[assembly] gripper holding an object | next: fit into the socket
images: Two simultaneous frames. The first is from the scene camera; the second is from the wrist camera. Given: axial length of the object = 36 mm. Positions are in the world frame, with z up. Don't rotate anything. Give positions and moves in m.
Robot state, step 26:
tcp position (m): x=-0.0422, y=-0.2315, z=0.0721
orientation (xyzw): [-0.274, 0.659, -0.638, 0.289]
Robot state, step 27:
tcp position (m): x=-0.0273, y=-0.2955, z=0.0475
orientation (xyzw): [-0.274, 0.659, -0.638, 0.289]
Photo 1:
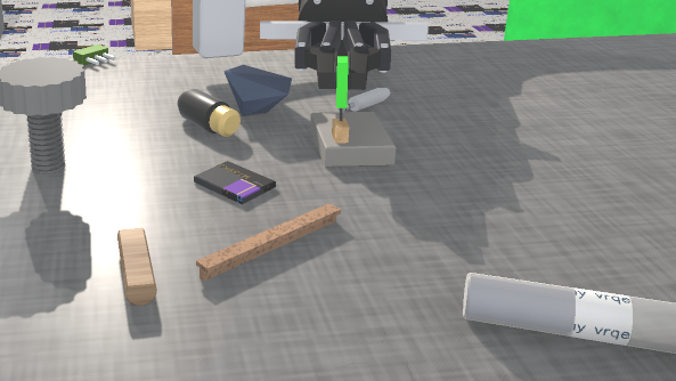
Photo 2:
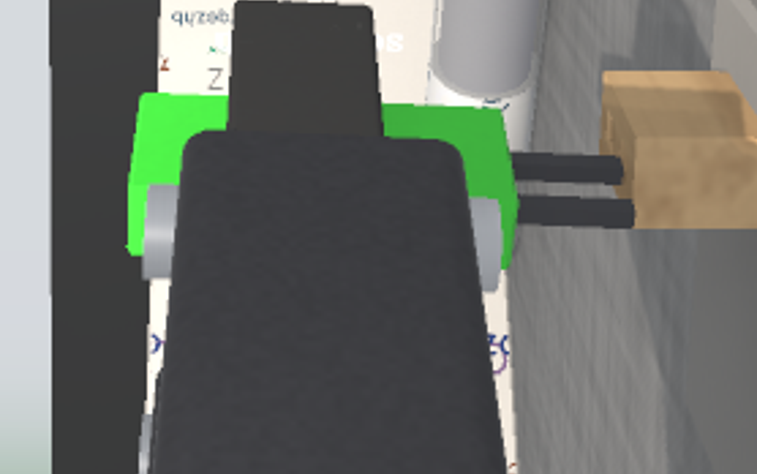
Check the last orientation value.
[-0.274, 0.659, -0.638, 0.289]
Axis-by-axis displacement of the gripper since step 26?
x=0.0149, y=-0.0640, z=-0.0246
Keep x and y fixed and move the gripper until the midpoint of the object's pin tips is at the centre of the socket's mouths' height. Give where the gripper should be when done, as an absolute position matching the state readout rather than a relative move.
x=-0.0273, y=-0.2955, z=0.0473
